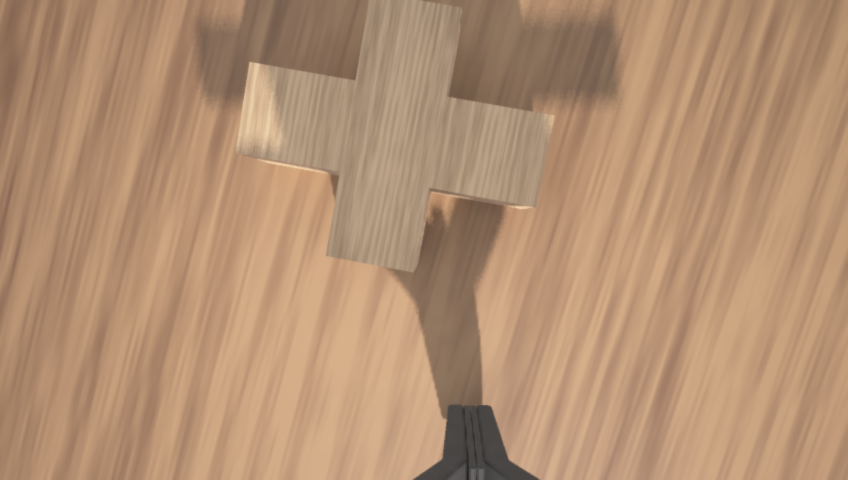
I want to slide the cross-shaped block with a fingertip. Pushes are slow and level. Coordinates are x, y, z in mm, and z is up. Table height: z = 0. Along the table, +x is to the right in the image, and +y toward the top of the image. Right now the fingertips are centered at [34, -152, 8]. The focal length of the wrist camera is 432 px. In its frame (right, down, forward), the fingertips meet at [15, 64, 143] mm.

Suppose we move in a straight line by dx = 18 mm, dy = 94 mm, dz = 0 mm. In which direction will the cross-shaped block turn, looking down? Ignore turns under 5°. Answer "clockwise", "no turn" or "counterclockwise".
counterclockwise

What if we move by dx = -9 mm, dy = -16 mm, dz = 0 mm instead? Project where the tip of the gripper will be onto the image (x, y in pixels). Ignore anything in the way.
[441, 479]

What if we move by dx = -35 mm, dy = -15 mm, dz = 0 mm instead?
[362, 475]

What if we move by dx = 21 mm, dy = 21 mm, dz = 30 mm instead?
[558, 414]
